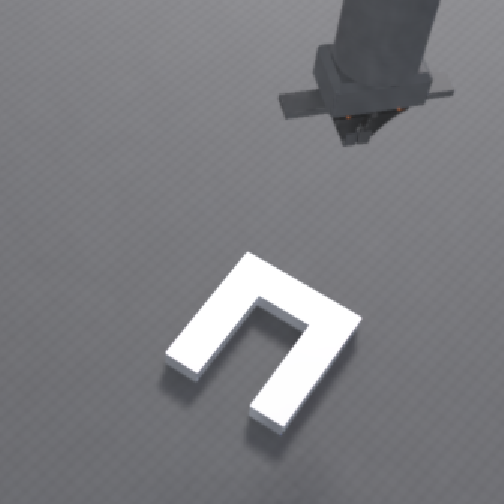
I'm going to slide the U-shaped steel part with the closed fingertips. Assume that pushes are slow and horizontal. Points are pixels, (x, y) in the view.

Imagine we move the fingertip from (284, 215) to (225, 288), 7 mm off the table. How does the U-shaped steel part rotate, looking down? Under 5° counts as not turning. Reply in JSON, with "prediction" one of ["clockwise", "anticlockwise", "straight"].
{"prediction": "anticlockwise"}
